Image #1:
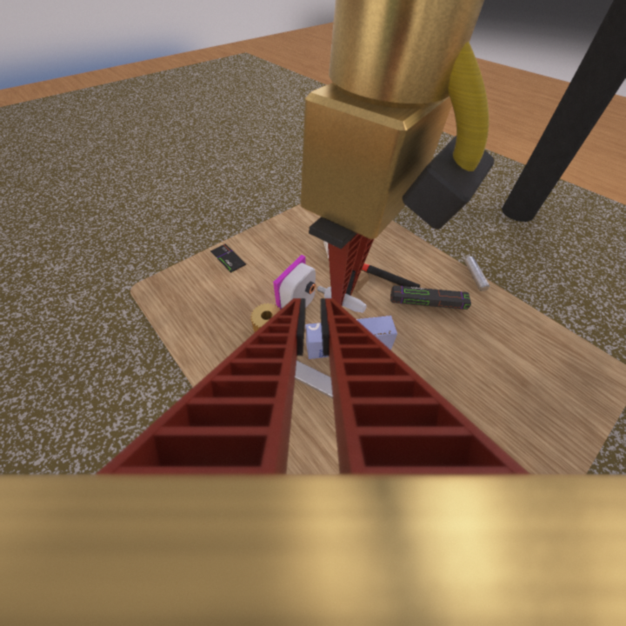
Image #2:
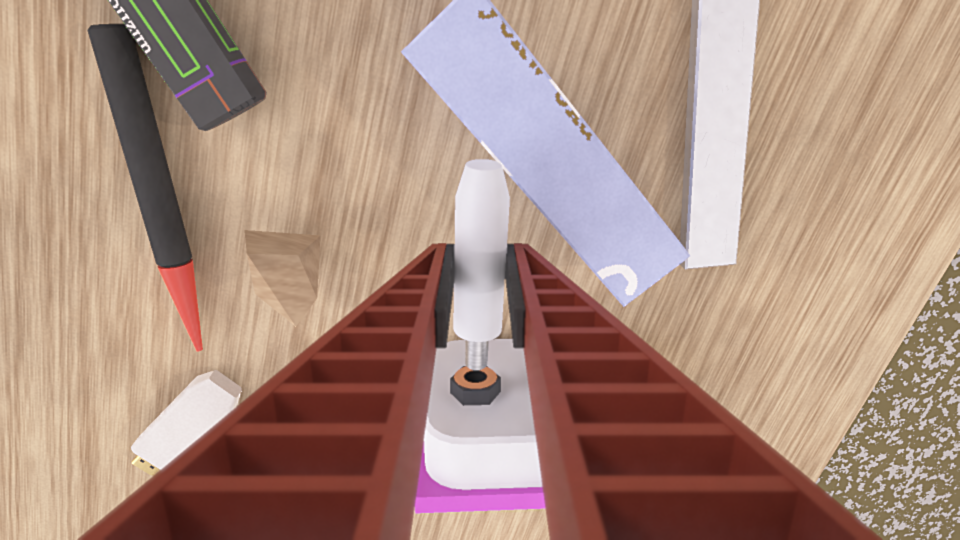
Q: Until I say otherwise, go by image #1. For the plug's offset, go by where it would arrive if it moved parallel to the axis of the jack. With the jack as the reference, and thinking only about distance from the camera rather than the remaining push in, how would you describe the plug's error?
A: Closer to the camera than the target

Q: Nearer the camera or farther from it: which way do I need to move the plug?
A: Farther from it.

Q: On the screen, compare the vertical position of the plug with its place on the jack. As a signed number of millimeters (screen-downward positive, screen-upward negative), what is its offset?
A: -3.1 mm

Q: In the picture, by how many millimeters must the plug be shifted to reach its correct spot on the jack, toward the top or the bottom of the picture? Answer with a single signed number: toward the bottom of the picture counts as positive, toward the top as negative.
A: +3.1 mm

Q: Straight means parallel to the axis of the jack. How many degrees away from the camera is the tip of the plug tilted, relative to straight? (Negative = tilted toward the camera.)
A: 6°

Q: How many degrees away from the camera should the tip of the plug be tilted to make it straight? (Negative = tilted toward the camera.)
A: -6°

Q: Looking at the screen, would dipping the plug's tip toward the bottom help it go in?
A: No

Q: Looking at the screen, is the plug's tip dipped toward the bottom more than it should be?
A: Yes

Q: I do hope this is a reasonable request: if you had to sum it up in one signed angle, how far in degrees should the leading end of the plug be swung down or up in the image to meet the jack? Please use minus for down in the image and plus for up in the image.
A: +2°
